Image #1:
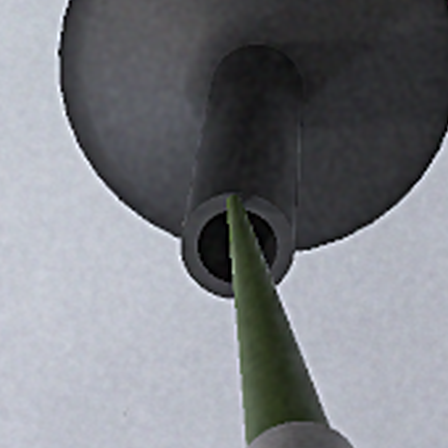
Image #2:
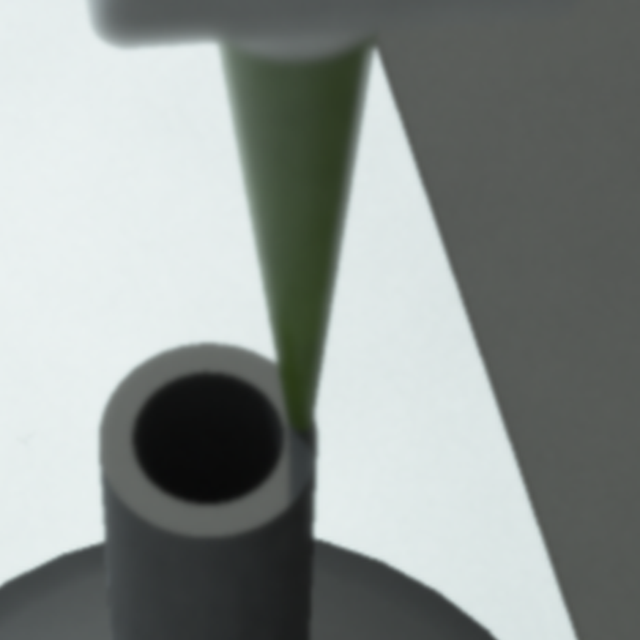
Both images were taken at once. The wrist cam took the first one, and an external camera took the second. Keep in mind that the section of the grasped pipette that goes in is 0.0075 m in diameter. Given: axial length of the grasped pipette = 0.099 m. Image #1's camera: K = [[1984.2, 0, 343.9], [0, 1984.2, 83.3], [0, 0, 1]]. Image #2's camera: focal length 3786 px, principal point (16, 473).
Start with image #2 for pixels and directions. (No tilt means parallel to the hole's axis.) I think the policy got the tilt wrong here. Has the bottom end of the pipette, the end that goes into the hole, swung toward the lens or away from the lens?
away
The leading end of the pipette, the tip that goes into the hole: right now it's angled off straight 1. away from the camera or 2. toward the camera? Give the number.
1
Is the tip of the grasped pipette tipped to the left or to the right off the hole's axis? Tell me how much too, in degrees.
right, 1°
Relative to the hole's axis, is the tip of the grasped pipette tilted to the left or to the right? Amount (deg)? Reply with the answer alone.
right, 1°
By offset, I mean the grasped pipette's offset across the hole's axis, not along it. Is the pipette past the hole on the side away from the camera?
Yes
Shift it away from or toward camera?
Toward
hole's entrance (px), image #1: (237, 246)
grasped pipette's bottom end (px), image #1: (234, 201)
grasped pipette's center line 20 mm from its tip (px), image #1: (253, 284)
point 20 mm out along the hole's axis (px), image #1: (227, 326)
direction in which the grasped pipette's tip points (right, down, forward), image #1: [-0.14, -0.34, 0.93]
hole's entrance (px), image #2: (208, 438)
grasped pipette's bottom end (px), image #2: (300, 418)
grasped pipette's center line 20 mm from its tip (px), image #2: (299, 277)
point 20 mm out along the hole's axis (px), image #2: (205, 247)
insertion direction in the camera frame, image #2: [0.05, 0.46, 0.88]
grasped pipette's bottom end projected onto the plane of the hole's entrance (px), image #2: (300, 420)
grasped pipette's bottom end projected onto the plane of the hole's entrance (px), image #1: (234, 200)
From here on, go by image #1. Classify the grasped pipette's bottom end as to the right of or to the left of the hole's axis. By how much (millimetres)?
left, 0.9 mm
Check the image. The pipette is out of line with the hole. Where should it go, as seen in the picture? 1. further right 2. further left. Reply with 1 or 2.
1
